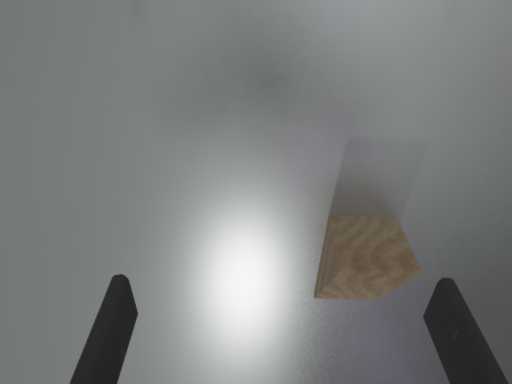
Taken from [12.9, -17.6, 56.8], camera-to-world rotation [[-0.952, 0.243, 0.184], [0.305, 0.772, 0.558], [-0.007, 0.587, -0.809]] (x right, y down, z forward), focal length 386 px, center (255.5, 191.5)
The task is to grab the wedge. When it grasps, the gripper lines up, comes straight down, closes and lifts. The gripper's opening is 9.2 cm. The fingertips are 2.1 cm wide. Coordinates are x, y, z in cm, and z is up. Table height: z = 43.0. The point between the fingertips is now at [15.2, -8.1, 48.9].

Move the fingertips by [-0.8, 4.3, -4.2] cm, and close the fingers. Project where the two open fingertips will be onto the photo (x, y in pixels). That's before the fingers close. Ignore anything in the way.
[219, 276] and [419, 278]

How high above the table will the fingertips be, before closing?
1.8 cm

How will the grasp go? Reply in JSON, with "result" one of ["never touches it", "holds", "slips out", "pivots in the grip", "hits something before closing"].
{"result": "holds"}

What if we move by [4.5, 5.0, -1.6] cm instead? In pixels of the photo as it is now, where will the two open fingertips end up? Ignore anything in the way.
[106, 356] and [315, 358]

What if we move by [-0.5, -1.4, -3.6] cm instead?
[153, 188] and [404, 191]

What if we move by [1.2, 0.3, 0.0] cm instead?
[106, 307] and [390, 309]

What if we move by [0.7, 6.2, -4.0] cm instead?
[205, 310] and [392, 312]

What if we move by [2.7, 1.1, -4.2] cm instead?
[117, 243] and [330, 245]

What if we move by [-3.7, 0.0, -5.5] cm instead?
[249, 169] and [473, 172]

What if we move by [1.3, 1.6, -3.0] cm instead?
[145, 265] and [371, 267]
